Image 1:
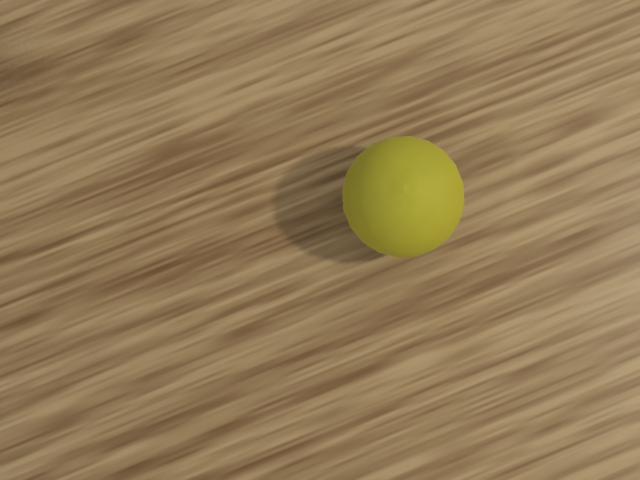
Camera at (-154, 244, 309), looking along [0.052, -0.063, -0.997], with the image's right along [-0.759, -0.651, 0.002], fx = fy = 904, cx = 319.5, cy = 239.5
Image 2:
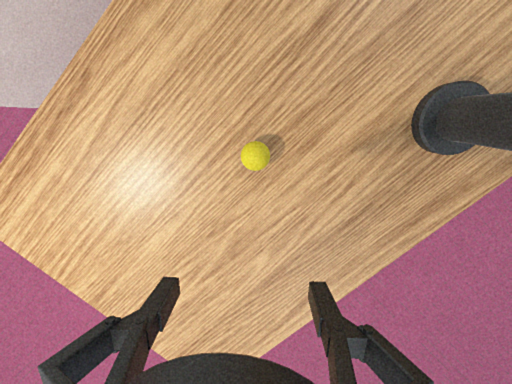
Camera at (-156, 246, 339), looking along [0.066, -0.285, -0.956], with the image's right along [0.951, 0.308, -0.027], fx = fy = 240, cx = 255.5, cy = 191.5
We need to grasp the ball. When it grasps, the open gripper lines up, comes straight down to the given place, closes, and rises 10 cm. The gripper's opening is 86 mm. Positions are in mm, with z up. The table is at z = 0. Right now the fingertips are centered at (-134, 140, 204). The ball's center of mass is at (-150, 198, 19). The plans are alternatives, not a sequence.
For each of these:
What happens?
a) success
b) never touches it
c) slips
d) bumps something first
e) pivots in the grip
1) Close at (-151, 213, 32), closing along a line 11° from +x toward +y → c
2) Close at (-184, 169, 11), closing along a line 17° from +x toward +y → d
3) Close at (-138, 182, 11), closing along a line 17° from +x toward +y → c
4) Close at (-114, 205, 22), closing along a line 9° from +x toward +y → d
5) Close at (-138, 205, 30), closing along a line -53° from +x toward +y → c
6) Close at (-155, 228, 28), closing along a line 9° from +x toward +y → b
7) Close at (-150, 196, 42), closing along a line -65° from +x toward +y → b
